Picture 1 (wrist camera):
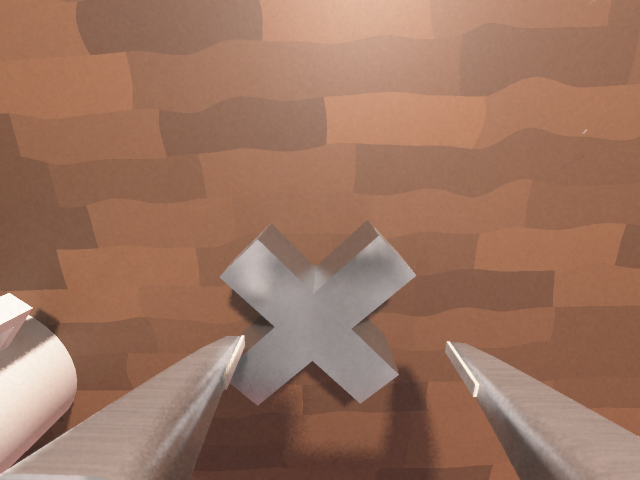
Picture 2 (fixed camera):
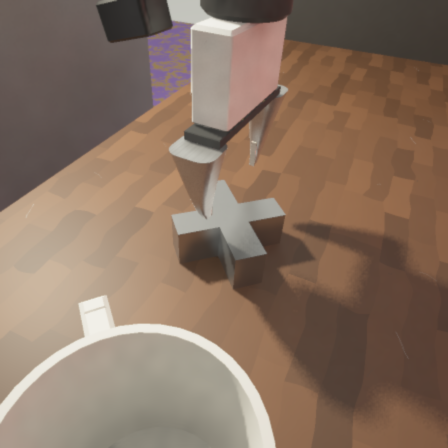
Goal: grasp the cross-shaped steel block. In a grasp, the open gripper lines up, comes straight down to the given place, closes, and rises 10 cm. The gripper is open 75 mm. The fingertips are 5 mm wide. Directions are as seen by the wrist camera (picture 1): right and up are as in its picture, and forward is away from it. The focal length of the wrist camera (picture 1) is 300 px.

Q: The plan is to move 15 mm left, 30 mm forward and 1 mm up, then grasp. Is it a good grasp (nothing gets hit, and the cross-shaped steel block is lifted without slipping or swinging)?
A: Yes

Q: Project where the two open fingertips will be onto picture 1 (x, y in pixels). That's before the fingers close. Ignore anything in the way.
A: (229, 316) and (387, 320)

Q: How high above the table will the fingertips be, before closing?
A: 20 mm
